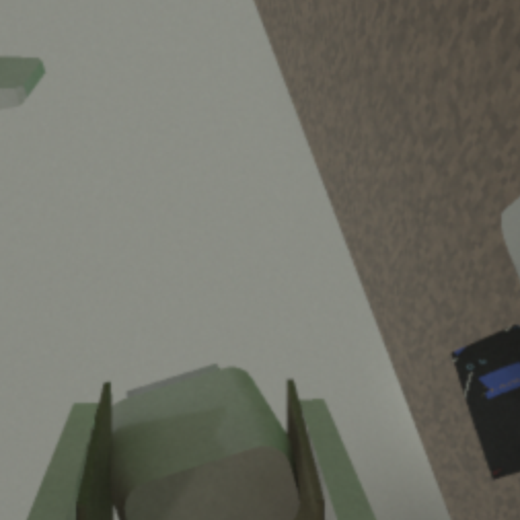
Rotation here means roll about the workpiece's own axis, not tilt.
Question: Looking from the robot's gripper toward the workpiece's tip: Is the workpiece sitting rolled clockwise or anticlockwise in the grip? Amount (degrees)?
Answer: 15.3° anticlockwise

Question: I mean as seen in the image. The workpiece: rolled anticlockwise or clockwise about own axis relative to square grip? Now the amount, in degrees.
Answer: 15.3° anticlockwise
